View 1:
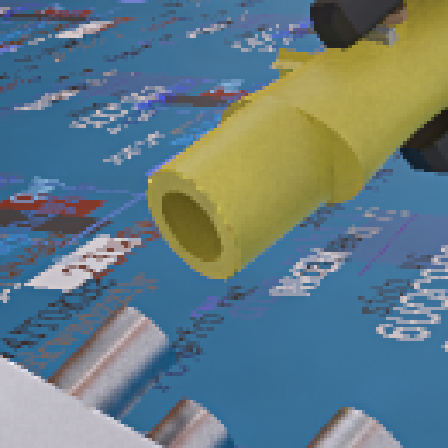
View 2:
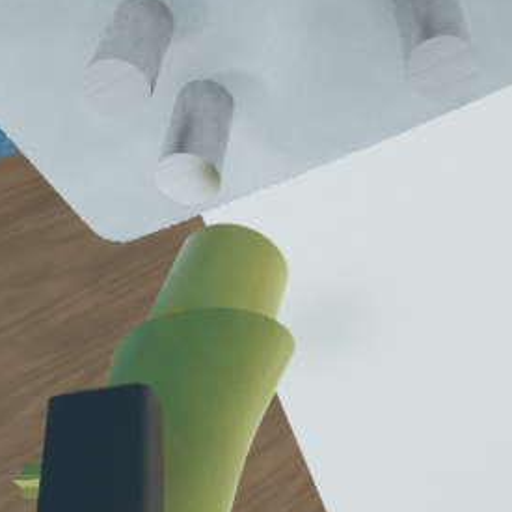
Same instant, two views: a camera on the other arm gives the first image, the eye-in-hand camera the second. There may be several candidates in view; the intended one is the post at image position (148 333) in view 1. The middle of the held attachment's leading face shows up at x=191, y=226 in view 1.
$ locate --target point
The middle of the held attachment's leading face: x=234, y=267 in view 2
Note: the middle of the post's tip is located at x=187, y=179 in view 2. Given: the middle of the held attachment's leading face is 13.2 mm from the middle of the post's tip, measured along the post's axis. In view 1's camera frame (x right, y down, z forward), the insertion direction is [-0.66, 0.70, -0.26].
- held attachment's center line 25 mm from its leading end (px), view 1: x=304, y=139
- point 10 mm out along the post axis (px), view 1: x=192, y=289
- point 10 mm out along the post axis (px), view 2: x=178, y=217
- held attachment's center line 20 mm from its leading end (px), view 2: x=201, y=349
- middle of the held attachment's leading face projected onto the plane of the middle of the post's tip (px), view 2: x=242, y=215
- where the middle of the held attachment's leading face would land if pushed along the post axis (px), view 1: x=130, y=287

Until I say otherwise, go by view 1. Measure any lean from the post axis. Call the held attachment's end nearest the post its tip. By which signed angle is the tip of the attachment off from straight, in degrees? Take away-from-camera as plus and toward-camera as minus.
-8°

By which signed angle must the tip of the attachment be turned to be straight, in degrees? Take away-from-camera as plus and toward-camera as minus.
+8°

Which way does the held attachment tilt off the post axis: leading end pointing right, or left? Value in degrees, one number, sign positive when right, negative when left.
-6

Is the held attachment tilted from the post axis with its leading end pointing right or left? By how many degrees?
6 deg left

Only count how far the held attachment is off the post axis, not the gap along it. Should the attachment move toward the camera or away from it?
away

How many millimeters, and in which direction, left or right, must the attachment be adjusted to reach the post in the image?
6.7 mm, right

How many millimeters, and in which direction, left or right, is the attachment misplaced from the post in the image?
6.7 mm, left
